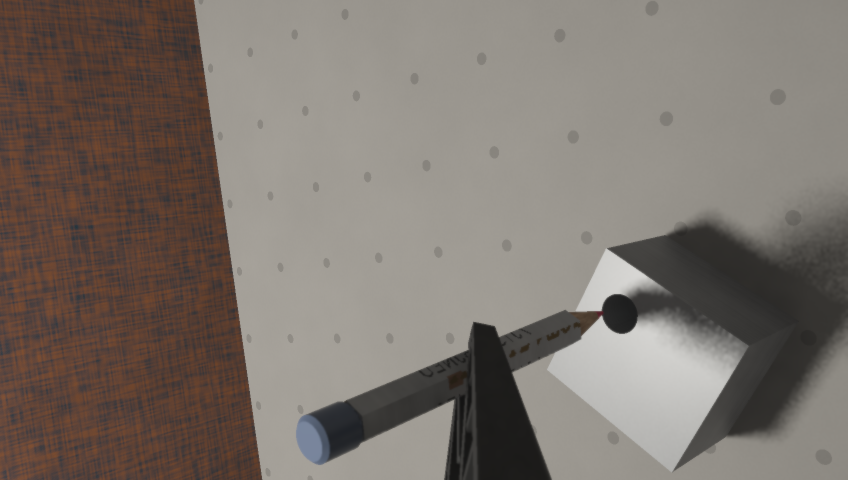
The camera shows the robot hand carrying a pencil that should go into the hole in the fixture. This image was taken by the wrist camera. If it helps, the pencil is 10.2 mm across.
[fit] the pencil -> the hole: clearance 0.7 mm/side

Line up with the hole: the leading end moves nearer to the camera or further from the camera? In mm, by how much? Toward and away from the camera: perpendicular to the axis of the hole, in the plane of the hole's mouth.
Nearer, 2.3 mm
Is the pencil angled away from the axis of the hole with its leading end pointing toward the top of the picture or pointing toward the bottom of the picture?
Up
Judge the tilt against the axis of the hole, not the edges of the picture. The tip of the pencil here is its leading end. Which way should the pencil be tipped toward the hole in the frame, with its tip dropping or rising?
dropping
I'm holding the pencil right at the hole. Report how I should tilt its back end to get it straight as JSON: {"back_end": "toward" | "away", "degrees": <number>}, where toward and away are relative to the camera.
{"back_end": "toward", "degrees": 3}
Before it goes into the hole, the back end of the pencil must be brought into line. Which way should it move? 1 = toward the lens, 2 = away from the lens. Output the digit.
1
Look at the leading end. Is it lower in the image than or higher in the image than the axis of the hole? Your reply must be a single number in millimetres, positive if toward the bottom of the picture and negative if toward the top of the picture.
-1.9
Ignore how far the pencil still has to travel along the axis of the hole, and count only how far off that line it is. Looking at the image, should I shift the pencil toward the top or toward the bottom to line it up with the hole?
Shift it toward the bottom of the image.
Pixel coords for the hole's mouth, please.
(619, 313)
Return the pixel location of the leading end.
(602, 312)
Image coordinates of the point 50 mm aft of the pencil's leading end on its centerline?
(487, 362)
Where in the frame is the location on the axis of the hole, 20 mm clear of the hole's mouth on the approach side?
(580, 327)
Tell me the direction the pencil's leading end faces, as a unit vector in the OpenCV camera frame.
[0.69, -0.18, 0.70]
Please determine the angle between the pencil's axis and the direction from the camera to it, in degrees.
36°
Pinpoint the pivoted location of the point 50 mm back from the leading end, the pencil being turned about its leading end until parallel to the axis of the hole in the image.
(490, 349)
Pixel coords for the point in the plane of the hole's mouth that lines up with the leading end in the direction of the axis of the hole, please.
(610, 309)
